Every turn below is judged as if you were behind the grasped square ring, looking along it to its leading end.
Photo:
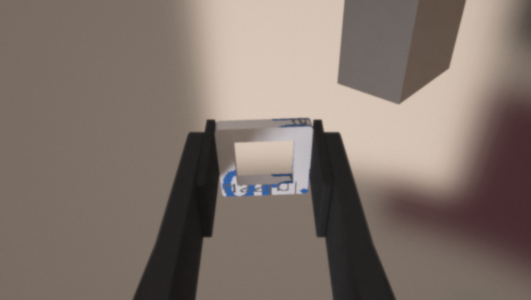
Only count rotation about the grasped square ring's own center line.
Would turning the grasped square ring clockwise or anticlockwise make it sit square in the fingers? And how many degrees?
1° clockwise
